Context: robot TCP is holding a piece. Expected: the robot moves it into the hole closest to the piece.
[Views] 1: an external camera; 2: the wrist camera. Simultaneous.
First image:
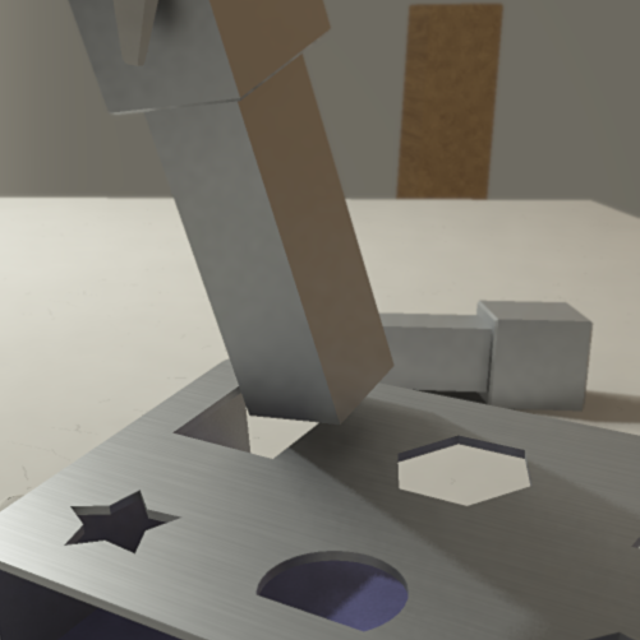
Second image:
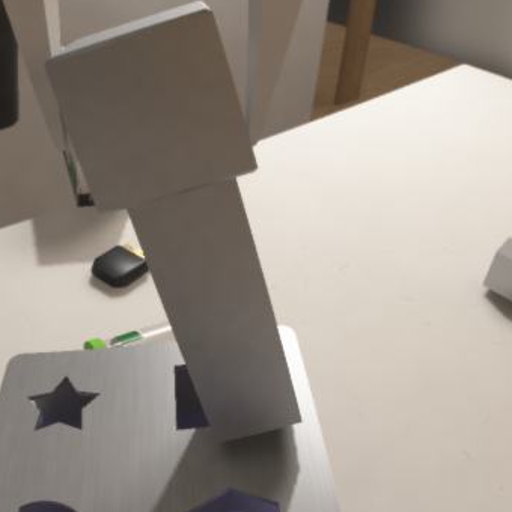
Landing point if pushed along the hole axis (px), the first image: (322, 410)
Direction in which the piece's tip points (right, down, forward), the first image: [0.36, 0.85, 0.38]
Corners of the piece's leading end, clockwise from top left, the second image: (212, 387), (288, 367), (302, 422), (216, 443)
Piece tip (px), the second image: (255, 404)
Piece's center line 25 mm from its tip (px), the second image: (236, 347)
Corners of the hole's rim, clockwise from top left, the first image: (172, 432), (240, 384), (339, 406), (272, 458)
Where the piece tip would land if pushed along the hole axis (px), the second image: (255, 414)

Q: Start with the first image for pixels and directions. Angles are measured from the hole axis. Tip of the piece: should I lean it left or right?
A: Left.

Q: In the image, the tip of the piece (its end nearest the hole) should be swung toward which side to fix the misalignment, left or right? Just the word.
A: left
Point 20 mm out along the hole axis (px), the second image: (212, 352)
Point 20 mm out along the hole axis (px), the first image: (248, 346)

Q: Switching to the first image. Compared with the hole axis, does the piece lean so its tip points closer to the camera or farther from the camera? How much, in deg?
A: 2 degrees farther

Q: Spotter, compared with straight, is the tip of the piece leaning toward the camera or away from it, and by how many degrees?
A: Away from the camera, 2°
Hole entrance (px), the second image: (218, 391)
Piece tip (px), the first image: (321, 390)
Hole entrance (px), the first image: (255, 419)
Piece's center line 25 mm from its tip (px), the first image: (293, 302)
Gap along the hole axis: 6 mm

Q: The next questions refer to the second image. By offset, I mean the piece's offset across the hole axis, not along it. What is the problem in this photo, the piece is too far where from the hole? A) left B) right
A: B
